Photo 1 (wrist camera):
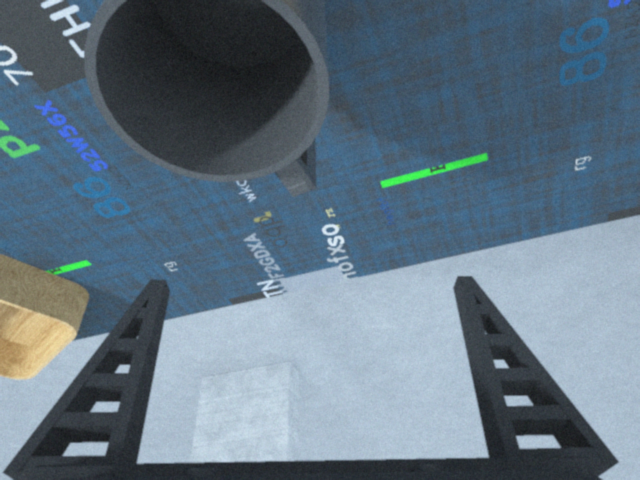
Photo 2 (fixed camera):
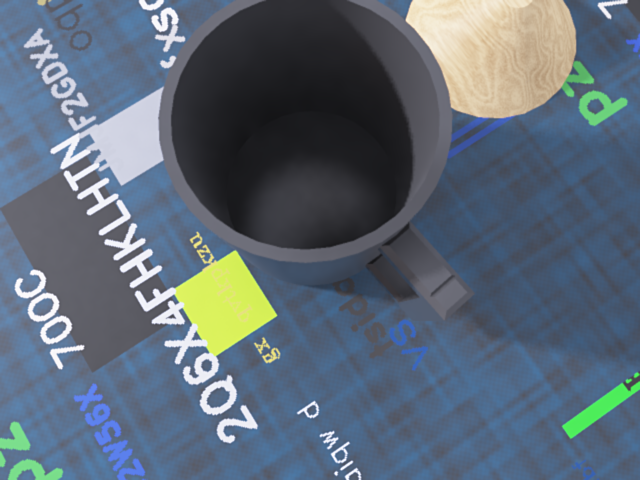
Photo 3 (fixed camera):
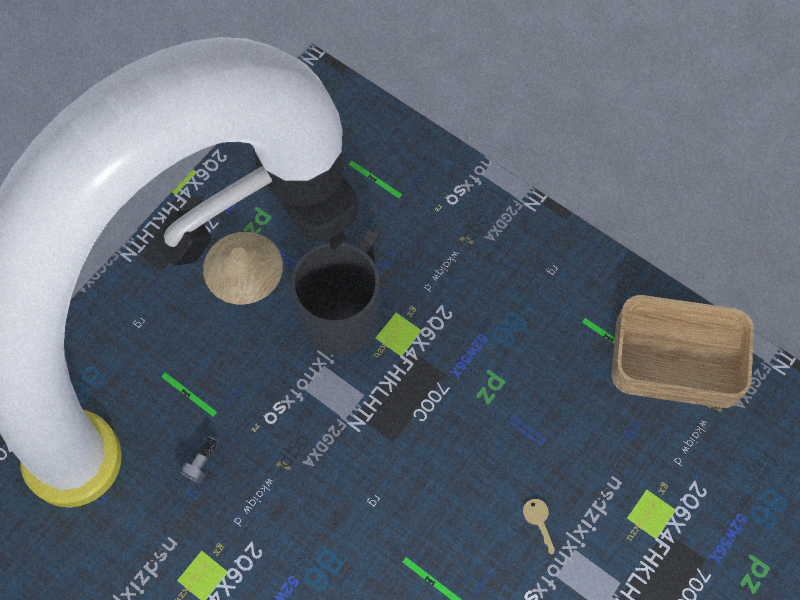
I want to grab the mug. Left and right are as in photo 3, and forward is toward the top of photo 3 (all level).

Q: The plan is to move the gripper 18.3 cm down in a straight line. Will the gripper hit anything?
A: Yes.
